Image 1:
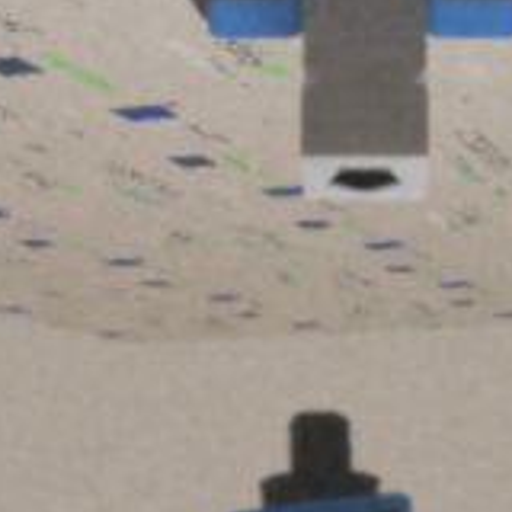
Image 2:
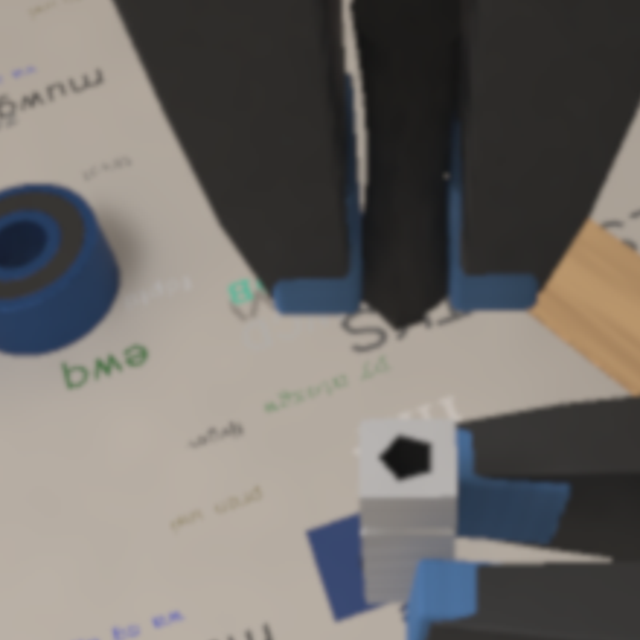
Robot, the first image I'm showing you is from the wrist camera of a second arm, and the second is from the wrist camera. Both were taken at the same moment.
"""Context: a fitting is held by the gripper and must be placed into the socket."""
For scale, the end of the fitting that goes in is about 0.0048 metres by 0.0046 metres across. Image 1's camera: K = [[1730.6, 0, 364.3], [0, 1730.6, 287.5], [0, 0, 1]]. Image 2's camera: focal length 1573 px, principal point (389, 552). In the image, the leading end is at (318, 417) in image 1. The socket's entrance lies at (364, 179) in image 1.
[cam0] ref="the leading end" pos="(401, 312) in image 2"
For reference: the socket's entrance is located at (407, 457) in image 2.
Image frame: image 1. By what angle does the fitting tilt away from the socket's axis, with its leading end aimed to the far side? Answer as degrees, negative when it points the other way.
2.1
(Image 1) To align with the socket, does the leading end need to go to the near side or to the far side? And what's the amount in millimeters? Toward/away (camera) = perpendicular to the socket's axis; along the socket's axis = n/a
0 mm
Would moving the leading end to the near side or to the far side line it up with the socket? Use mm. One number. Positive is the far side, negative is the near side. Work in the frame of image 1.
0
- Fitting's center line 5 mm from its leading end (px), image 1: (319, 481)
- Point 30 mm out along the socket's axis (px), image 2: (403, 265)
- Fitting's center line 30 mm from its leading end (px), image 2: (409, 76)
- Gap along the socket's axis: 19 mm
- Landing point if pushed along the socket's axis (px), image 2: (404, 429)
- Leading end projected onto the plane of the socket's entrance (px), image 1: (320, 180)
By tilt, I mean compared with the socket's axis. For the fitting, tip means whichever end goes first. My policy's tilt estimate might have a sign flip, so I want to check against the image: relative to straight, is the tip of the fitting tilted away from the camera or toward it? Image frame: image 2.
The tip is tilted away from the camera.
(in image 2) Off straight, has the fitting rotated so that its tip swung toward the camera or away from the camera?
Away from the camera
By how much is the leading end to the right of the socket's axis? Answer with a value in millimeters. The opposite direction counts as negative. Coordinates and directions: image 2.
0
